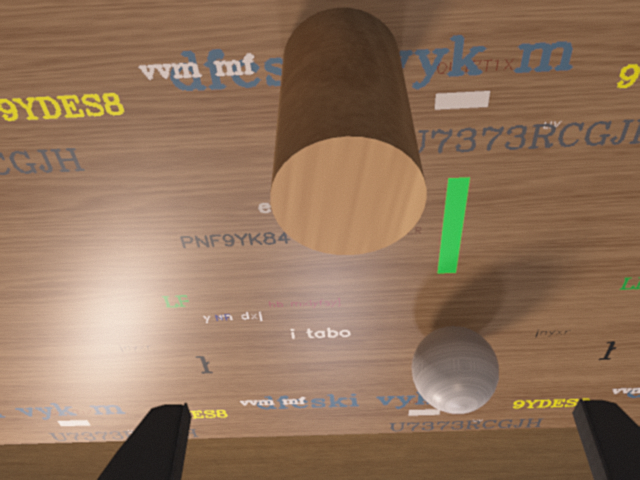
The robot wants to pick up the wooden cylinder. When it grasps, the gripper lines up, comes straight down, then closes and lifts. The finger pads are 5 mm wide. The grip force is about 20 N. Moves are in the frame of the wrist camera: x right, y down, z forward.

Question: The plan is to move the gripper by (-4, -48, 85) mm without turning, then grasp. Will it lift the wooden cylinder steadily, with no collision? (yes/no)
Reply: no

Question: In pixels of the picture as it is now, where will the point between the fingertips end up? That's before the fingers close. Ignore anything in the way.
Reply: (342, 194)
